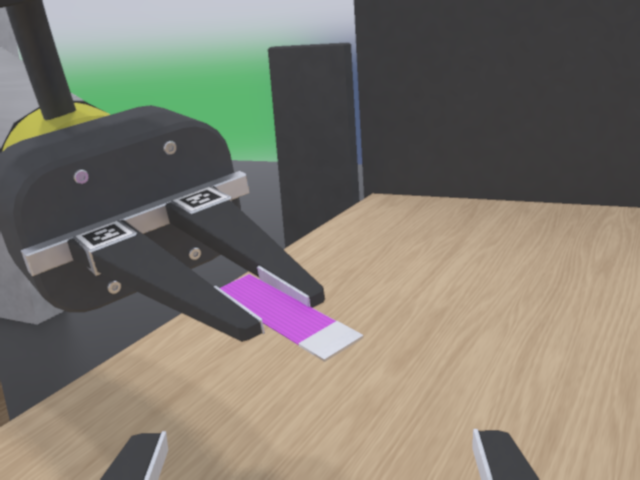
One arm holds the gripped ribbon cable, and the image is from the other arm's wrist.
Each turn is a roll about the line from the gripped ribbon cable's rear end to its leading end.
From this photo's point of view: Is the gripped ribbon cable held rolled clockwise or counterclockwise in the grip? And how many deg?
0°
